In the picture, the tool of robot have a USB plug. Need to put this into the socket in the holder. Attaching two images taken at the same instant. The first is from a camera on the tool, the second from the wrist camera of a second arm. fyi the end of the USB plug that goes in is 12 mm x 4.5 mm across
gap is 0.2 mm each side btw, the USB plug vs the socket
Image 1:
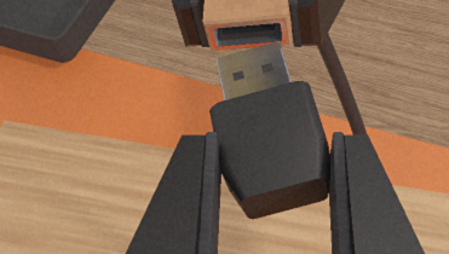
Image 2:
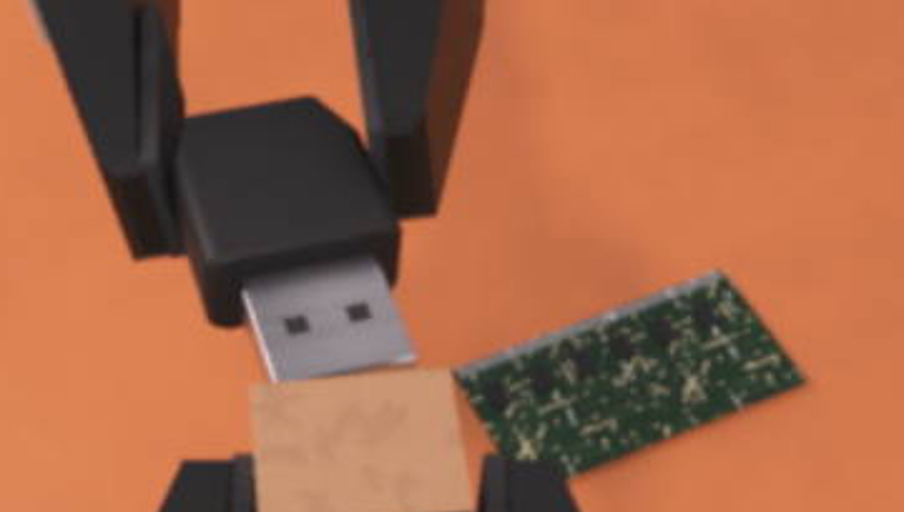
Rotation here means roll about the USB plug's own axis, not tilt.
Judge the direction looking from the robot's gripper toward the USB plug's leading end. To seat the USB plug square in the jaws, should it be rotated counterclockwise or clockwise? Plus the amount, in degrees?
clockwise, 10°

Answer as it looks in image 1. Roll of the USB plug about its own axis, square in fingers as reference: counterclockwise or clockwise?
counterclockwise

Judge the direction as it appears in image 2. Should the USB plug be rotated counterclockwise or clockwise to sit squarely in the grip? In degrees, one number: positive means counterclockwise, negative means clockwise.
10
